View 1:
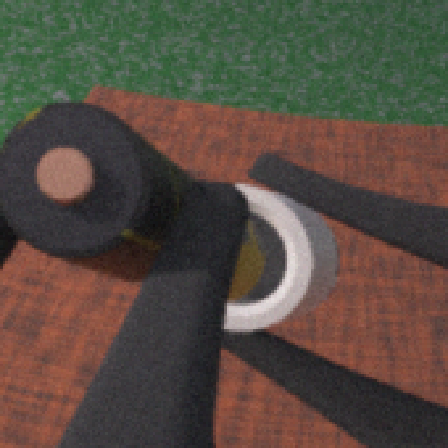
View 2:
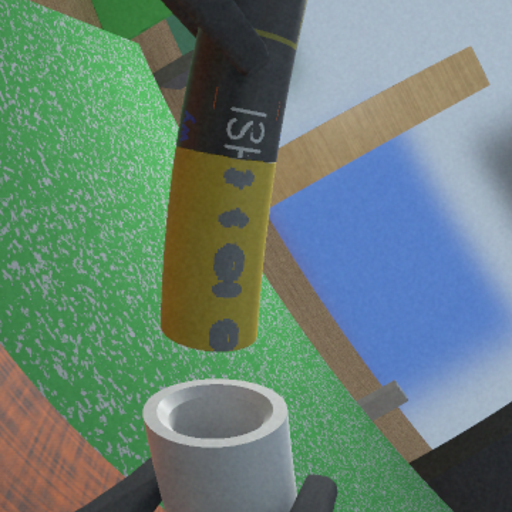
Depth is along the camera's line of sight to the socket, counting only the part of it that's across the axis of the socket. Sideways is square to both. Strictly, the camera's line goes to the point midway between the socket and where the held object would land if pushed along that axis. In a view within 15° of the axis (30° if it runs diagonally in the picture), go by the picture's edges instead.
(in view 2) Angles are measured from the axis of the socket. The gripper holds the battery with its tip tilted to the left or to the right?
The tip is tilted to the left.
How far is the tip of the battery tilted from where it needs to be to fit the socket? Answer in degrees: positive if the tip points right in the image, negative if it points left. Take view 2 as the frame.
-7°
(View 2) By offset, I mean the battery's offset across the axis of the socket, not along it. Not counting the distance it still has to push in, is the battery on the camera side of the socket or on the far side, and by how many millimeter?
On the camera side, 1 mm.
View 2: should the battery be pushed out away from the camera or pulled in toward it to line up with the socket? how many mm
pushed out away from the camera, 1 mm
